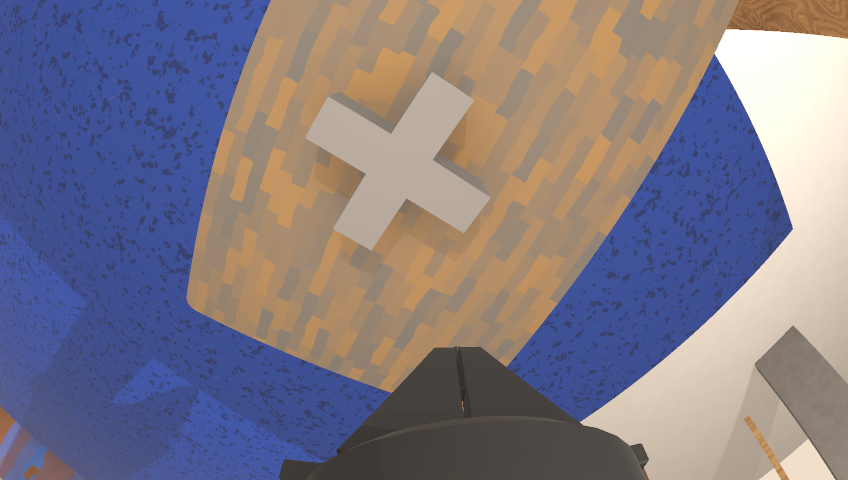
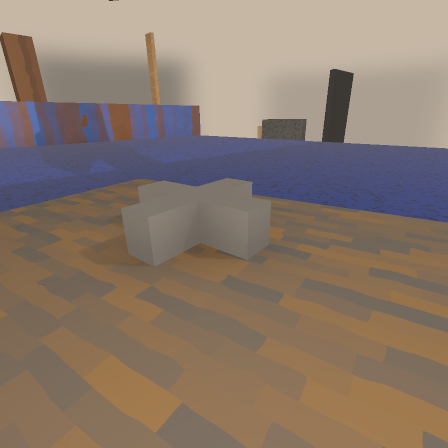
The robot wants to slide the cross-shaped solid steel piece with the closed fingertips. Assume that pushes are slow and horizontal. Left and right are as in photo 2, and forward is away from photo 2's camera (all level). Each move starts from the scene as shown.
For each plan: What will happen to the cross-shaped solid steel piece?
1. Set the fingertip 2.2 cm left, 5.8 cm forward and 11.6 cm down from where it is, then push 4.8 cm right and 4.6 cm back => It slides, and turns counterclockwise by about 30° (seen from above).
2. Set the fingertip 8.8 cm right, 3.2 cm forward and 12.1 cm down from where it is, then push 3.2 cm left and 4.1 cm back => It slides, and turns clockwise by about 35° (seen from above).
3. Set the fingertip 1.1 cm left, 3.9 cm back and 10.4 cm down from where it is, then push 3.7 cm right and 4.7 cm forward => It slides along with almost no turn.
